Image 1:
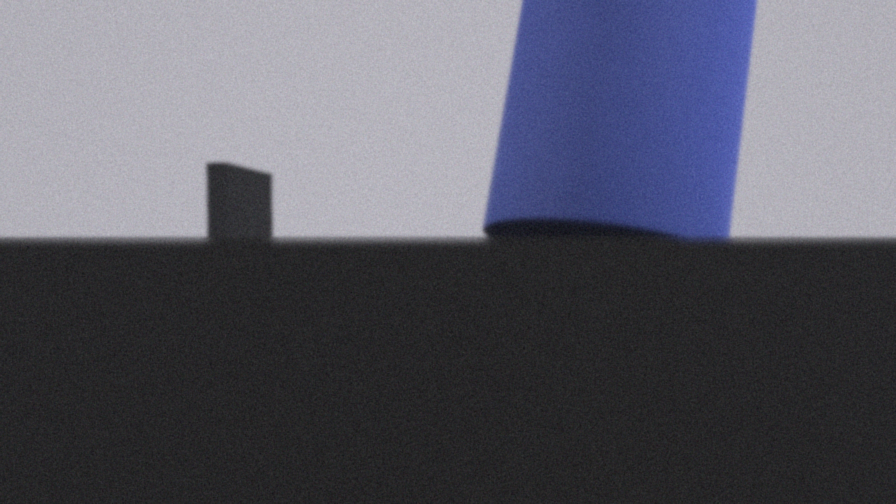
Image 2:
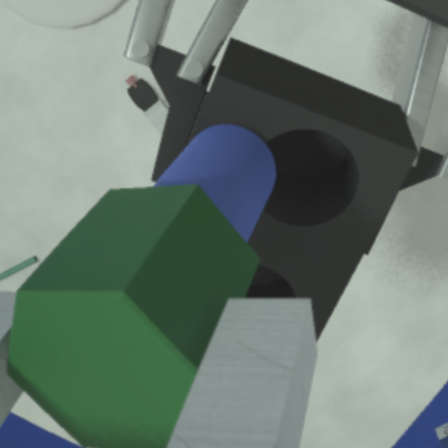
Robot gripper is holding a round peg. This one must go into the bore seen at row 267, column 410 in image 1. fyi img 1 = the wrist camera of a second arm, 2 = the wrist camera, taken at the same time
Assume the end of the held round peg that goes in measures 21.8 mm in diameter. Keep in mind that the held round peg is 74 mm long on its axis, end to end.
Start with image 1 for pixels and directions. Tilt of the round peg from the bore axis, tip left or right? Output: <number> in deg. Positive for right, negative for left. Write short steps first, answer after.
Tip at [595, 248]
20 mm back along its center line: [624, 52]
If it were straight, that would be at [588, 48]
The difference has a component of 36.6 px right
At about 10.43 px/mm, that's 36.6 / 10.43 = 3.5 mm
Its back end leans asin(3.5 / 20) = 10° that way, so its tip points left
Answer: -10
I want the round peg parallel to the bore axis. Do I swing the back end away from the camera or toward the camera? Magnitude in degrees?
Toward, 2 degrees
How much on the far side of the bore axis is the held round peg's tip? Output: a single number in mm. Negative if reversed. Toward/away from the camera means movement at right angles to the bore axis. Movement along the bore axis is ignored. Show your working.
Image 1: tip at [595, 248], bore at [410, 267]
Image 2: tip at [229, 169], bore at [304, 179]
Let g be the gap along the axis, d the offset away from image 1's camera, and s the offset to the right in image 1
s ≈ 16.9 mm
In image 1 it looks 1.9 mm out along the axis: 1.0 g - 0.1 d + 0.02 s = 1.9
In image 2 it looks -2.7 mm out along the axis: 0.46 g + 0.76 d - 0.45 s = -2.7
Solving: g = 2.1 mm, d = 5.2 mm
Answer: +5.2
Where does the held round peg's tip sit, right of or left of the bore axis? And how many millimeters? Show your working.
Tip at [595, 248], bore at [410, 267]
Gap along the axis ≈ 2.1 mm
Pushed straight in, it lands at [596, 270]
Its miss has a component of 185.7 px right
Scale that way ≈ 11.01 px/mm
Offset = 185.7 / 11.01 = 16.9 mm
Answer: Right, 16.9 mm
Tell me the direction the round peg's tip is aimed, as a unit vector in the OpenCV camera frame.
[-0.18, 0.98, -0.11]
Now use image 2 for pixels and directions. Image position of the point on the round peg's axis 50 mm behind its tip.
[154, 287]
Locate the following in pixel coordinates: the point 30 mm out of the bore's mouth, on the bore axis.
[305, 250]
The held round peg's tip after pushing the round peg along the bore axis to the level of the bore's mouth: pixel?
[230, 165]
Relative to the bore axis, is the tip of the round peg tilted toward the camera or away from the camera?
Away
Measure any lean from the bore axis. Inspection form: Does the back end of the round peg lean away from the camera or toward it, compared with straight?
The back end leans 3° toward the camera.
